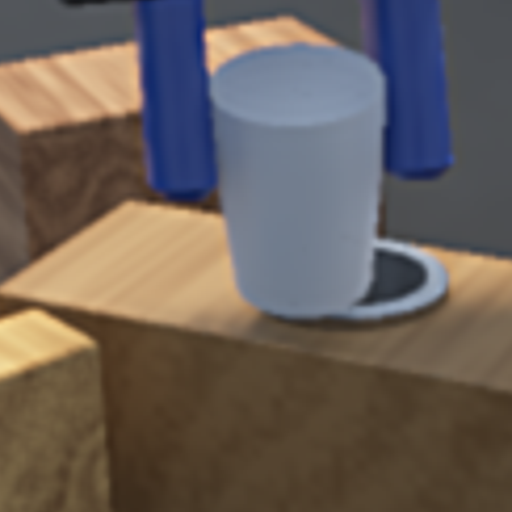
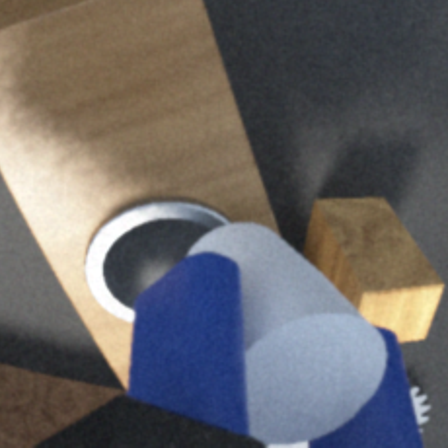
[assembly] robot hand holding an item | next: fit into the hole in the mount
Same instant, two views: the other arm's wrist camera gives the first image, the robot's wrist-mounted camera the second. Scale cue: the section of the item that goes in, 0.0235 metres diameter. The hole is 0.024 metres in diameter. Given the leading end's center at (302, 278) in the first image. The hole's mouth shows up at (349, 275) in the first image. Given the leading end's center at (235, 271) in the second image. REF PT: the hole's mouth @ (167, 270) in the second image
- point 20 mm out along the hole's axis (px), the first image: (344, 151)
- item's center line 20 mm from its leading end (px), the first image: (298, 162)
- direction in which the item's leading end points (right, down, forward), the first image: [0.08, 0.89, 0.44]
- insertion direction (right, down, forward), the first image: [0.07, 0.96, 0.27]
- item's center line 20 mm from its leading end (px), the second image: (275, 334)
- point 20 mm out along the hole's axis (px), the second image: (180, 346)
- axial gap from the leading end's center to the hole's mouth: 0.4 cm
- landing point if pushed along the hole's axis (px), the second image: (231, 258)
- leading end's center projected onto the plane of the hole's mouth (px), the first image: (303, 302)
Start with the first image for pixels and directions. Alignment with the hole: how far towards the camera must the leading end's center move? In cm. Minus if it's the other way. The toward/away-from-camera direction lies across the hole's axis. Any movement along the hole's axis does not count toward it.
-1.0
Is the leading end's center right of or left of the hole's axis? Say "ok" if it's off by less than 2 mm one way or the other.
left
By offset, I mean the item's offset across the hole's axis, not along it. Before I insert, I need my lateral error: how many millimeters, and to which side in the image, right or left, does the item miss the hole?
7 mm, left
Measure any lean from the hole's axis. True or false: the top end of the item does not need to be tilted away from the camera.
False
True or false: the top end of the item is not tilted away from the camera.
True
